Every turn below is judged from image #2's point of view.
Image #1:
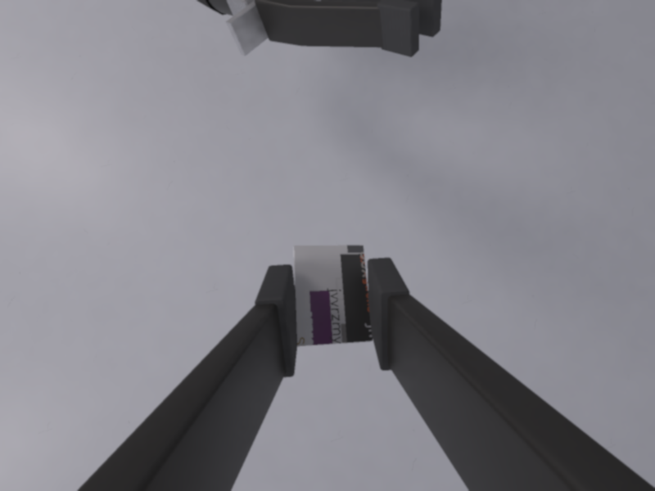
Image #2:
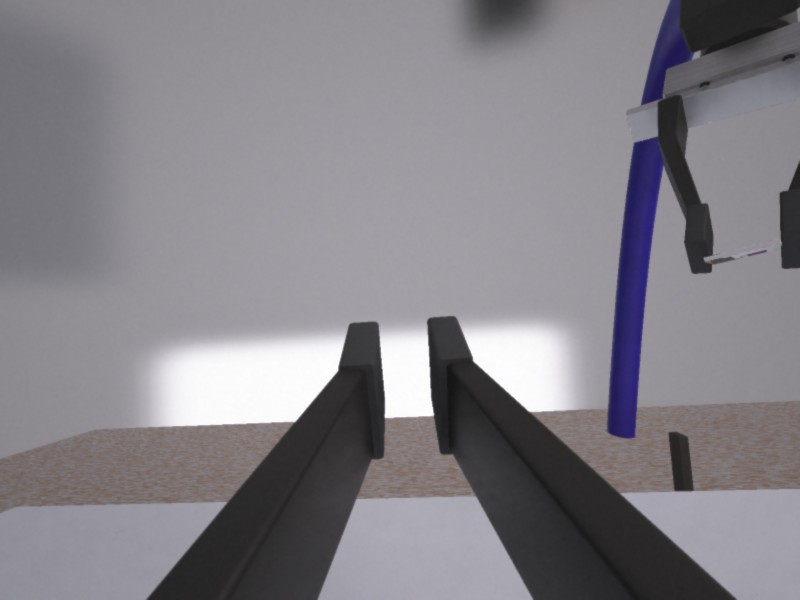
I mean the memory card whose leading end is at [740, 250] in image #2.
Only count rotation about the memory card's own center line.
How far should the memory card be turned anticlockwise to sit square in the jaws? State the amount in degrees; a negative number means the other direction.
-12
